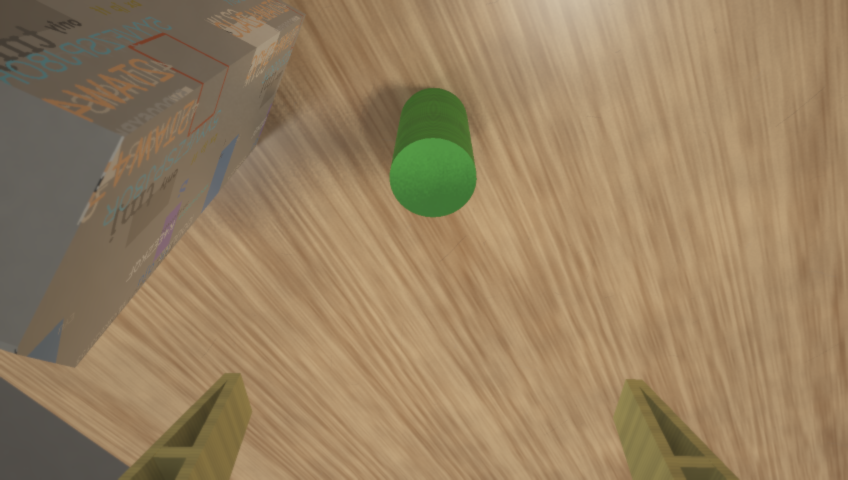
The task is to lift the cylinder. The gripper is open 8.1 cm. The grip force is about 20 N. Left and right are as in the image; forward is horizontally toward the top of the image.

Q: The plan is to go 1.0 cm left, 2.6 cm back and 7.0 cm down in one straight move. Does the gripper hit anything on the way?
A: No
